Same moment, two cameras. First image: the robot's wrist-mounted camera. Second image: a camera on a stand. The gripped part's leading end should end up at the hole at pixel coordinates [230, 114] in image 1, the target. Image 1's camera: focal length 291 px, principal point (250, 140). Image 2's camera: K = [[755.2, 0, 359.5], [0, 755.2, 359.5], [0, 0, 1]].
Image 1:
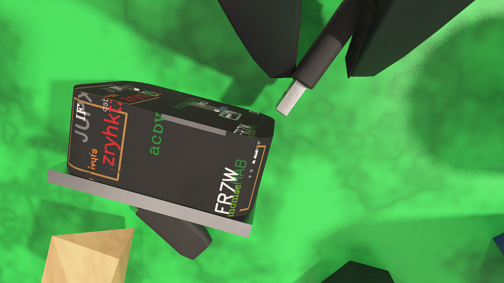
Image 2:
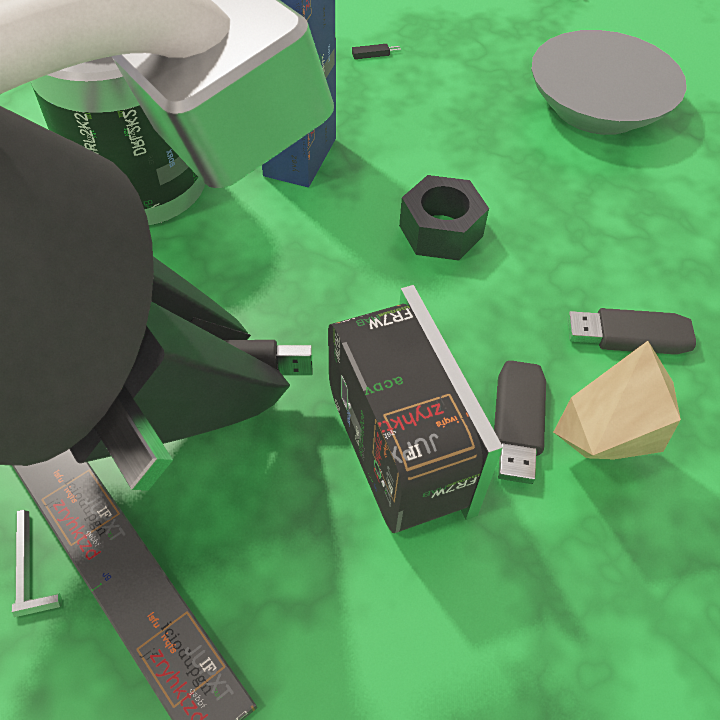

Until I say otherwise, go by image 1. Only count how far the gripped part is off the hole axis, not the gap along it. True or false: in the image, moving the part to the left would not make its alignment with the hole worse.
True
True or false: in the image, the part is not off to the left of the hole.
True
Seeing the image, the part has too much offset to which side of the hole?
The right
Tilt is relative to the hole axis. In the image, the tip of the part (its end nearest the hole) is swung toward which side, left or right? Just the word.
left
